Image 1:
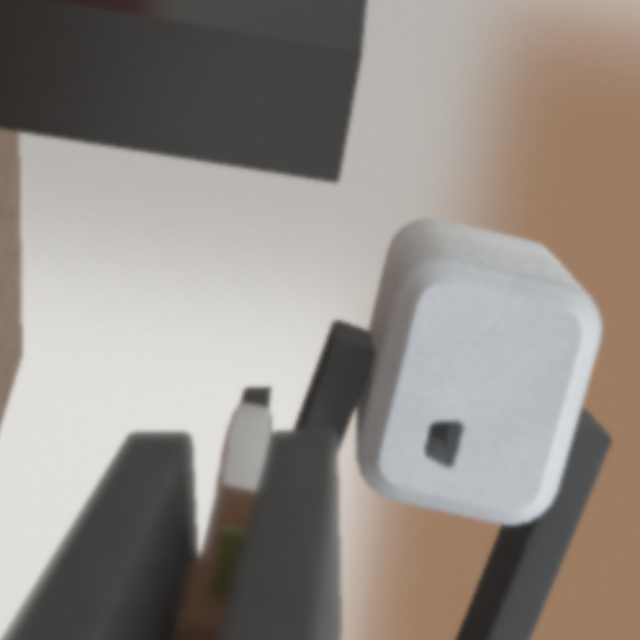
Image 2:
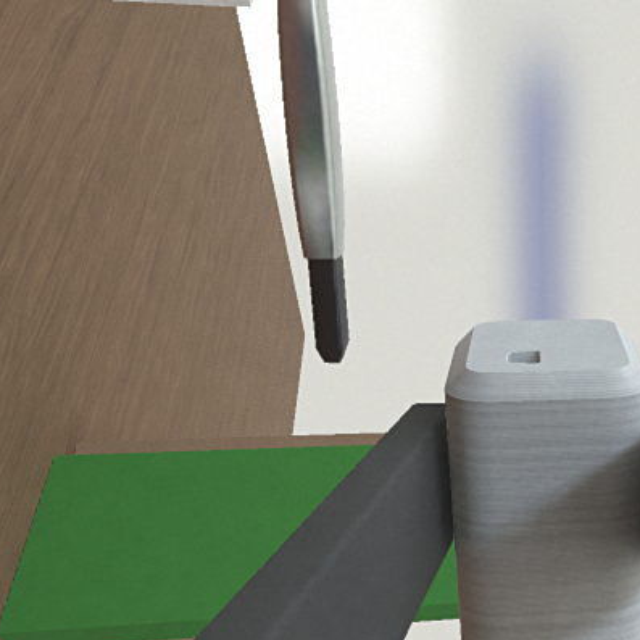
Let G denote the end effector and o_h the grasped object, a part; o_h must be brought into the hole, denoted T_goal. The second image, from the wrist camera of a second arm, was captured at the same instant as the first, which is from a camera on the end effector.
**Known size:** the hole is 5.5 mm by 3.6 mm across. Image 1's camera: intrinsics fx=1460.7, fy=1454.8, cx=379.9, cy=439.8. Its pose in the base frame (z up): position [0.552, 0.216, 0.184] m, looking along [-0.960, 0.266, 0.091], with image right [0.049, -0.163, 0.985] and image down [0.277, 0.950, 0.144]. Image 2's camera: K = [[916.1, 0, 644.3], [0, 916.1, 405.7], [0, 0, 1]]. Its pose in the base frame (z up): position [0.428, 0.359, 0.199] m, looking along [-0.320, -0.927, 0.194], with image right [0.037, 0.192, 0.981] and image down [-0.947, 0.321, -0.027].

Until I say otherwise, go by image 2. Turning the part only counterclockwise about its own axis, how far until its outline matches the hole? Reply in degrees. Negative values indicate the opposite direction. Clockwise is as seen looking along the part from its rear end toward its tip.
-1

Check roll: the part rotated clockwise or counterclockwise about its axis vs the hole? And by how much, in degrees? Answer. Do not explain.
counterclockwise, 1 degree

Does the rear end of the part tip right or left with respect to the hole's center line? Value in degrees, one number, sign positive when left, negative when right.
-1

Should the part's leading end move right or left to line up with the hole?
right

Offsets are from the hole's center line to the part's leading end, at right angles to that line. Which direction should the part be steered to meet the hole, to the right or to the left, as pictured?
It should be steered to the right.

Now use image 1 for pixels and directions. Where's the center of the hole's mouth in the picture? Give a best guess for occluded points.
(442, 442)

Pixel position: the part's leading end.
(255, 401)

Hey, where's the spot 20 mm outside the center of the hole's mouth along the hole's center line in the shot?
(454, 499)

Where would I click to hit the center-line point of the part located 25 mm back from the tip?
(242, 469)

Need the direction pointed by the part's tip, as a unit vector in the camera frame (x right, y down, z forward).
[-0.04, -0.28, 0.96]

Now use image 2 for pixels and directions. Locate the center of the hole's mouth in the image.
(523, 356)

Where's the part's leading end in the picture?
(333, 360)

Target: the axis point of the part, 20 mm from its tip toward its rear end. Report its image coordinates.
(317, 175)

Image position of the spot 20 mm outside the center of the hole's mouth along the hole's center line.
(517, 176)

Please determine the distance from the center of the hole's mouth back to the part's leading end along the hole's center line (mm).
0.2 mm

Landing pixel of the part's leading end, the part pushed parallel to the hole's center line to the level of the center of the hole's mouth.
(333, 361)

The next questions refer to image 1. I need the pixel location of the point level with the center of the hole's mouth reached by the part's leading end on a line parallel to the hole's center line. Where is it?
(255, 400)
